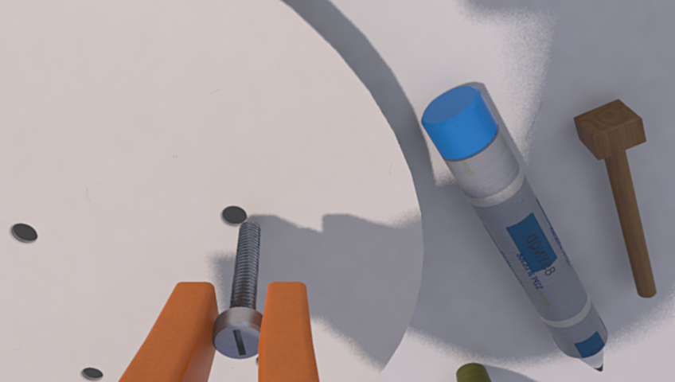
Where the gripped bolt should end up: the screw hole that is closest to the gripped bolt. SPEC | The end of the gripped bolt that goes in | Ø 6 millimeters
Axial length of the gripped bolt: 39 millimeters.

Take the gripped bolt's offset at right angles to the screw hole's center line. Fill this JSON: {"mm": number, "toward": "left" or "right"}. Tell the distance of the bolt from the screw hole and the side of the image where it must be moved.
{"mm": 4.8, "toward": "left"}
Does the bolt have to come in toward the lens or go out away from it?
in
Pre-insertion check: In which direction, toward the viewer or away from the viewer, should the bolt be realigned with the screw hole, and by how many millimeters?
Toward the viewer, 1.0 mm
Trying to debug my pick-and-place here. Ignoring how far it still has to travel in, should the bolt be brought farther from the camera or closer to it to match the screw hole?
Closer
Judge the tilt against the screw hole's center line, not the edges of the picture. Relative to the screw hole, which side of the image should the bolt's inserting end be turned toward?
Right
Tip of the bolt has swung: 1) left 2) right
1
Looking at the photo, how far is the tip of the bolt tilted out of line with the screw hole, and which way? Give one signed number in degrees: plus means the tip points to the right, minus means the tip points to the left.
-3°
